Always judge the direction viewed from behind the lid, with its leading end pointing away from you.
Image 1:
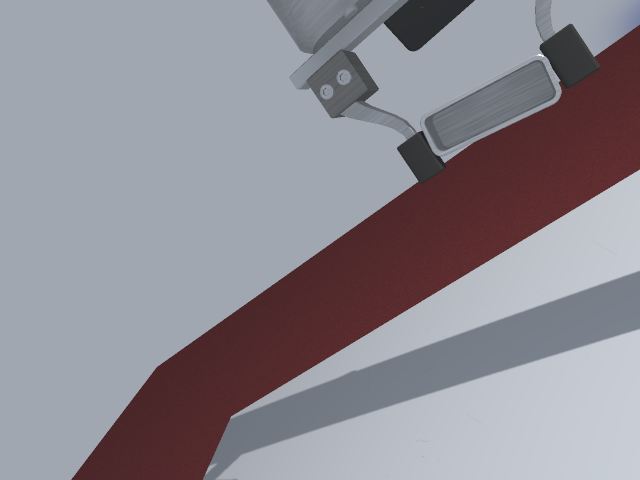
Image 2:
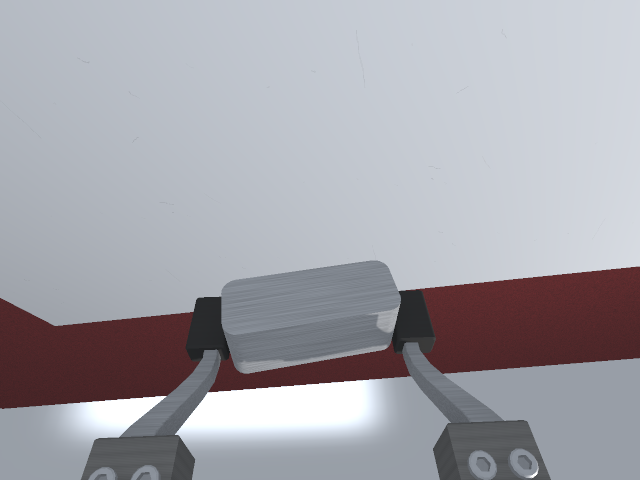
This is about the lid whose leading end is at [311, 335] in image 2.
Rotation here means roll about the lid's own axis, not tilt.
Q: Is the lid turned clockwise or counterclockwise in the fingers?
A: counterclockwise
